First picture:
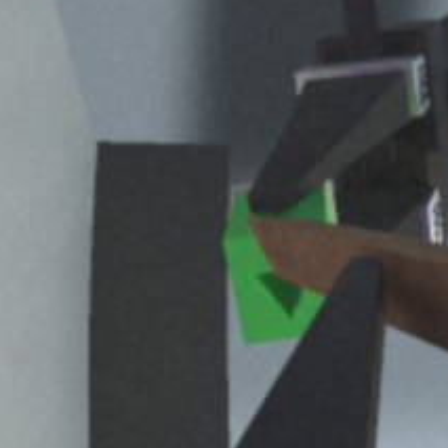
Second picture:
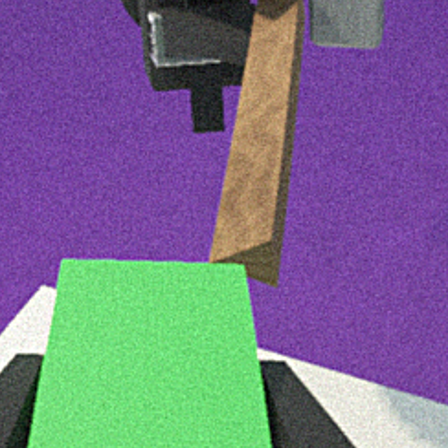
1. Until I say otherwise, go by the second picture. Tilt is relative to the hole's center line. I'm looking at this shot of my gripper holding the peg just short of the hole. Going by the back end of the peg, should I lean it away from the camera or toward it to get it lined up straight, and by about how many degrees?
Away from the camera, 17°
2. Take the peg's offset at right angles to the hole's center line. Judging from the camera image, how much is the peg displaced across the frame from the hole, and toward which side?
15 mm toward the right
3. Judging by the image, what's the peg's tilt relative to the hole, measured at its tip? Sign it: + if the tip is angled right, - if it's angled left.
-13°
